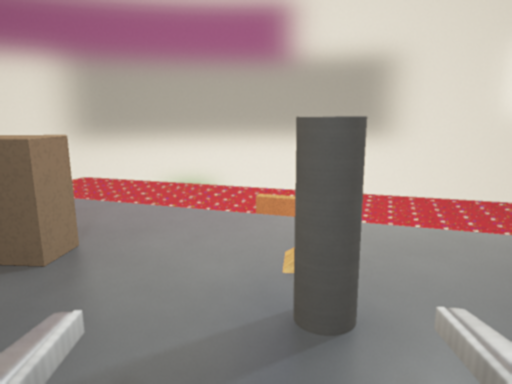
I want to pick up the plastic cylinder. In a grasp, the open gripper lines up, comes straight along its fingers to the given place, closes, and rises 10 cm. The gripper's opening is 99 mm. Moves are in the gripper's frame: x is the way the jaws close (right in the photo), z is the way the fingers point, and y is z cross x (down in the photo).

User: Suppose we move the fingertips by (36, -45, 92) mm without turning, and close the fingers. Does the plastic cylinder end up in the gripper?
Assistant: Yes

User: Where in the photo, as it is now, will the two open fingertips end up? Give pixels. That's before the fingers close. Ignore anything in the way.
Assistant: (228, 137) and (426, 136)

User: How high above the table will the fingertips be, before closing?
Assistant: 101 mm

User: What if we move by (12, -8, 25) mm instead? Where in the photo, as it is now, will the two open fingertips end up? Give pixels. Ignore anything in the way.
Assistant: (149, 260) and (437, 258)

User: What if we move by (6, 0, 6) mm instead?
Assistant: (111, 310) and (444, 307)

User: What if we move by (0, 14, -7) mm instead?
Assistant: (77, 380) and (441, 376)

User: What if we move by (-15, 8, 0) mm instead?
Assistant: (35, 347) and (380, 343)
